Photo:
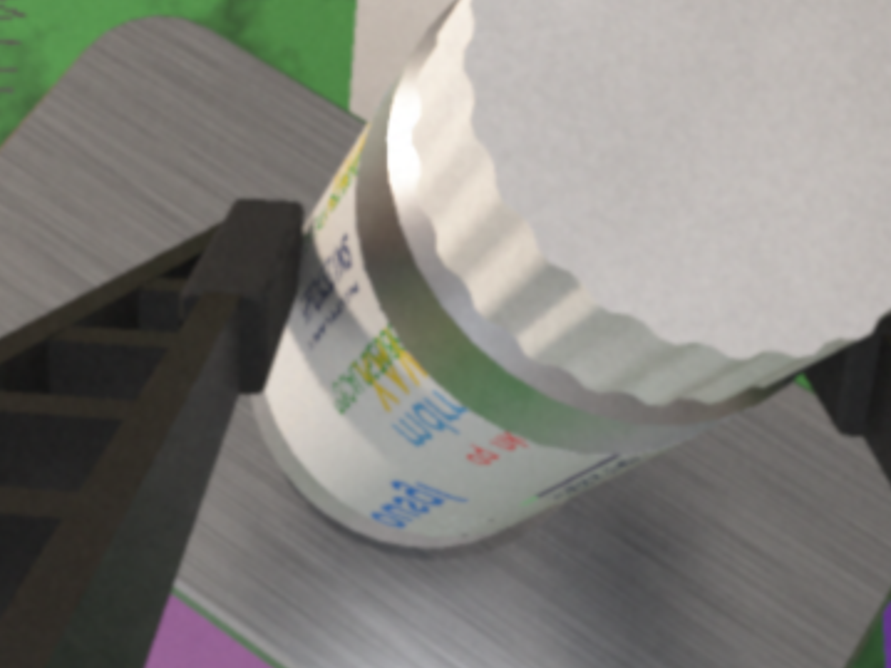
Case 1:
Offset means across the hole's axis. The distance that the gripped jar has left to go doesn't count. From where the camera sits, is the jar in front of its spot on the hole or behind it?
in front

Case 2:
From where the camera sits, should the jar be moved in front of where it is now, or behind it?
behind

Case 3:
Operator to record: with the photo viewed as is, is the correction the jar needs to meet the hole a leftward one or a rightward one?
Rightward

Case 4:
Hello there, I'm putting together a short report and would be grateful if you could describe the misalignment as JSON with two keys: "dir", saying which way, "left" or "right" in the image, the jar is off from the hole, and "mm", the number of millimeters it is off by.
{"dir": "left", "mm": 2}

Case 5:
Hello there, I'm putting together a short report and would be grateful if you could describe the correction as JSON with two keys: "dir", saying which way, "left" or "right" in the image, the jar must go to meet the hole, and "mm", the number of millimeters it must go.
{"dir": "right", "mm": 2}

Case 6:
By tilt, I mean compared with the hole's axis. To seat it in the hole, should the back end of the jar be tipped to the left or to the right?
left

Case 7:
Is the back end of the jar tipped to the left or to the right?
right

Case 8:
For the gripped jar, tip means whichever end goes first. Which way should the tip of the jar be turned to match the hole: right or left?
Right
